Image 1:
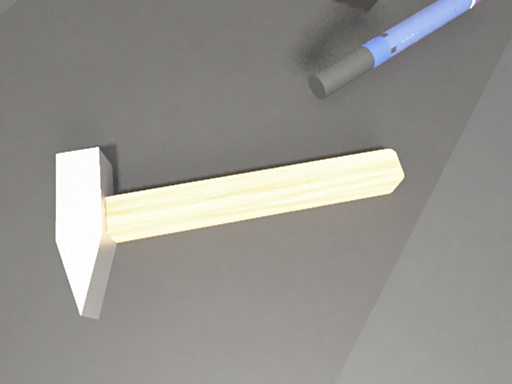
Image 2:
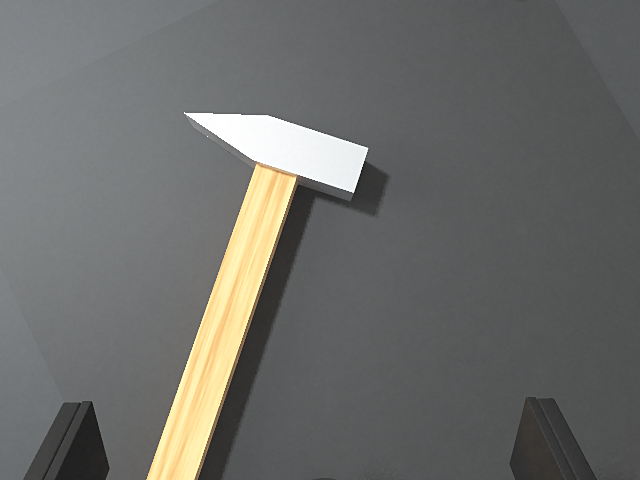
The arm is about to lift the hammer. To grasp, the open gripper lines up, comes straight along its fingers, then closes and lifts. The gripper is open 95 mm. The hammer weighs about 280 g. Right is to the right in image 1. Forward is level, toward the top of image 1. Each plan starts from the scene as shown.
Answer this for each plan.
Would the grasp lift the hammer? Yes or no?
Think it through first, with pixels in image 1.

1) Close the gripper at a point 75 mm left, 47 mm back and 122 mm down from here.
Open fingertips: (72, 130) and (137, 277)
Their height above the table: 14 mm
Way in: clear.
The fingers overlap it by 11 mm from their tips.
Width at the pads: 56 mm
Once gripped, the pads press on it about 20° from head-on.
Weight: about 280 g
Center of mass: (106, 214)
The pads can hold that.
Answer: Yes

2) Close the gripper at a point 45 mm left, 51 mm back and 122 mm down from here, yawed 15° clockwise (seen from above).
Open fingertips: (144, 129) and (172, 296)
Their height above the table: 14 mm
Way in: clear.
The fingers overlap it by 10 mm from their tips.
Width at the pads: 19 mm
Once gripped, the pads press on it head-on.
Weight: about 280 g
Center of mass: (106, 214)
The pads can hold that.
Answer: Yes

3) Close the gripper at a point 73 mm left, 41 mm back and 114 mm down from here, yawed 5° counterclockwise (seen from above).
Open fingertips: (65, 116) and (146, 257)
Their height above the table: 22 mm
Way in: clear.
The fingers overlap it by 3 mm from their tips.
They meet a corner or a slope.
That's too steep for friction to hold.
Answer: No

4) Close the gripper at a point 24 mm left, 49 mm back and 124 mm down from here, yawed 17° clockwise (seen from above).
Open fingertips: (186, 126) and (215, 291)
Their height above the table: 12 mm
Way in: clear.
The fingers overlap it by 12 mm from their tips.
Width at the pads: 19 mm
Once gripped, the pads press on it head-on.
Weight: about 280 g
Center of mass: (106, 214)
The pads can hold that.
Answer: Yes

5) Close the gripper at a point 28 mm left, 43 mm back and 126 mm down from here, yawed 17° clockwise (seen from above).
Open fingertips: (179, 120) and (207, 281)
Their height above the table: 10 mm
Way in: clear.
The fingers overlap it by 15 mm from their tips.
Width at the pads: 20 mm
Once gripped, the pads press on it head-on.
Weight: about 280 g
Center of mass: (106, 214)
The pads can hold that.
Answer: Yes
